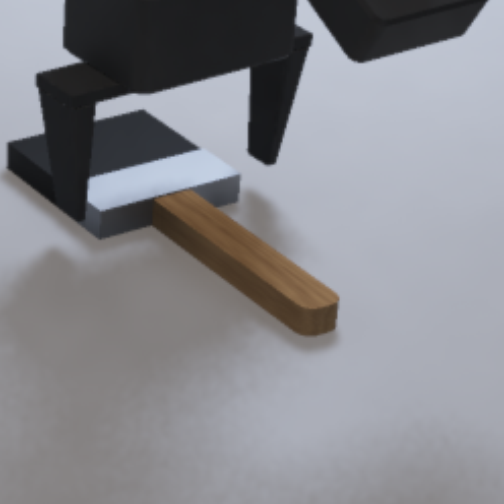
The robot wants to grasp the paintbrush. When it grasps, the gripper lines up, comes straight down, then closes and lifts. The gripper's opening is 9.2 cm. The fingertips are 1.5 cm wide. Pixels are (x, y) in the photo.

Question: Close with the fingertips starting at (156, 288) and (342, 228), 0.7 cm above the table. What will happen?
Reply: It's held firmly, and lifts cleanly.
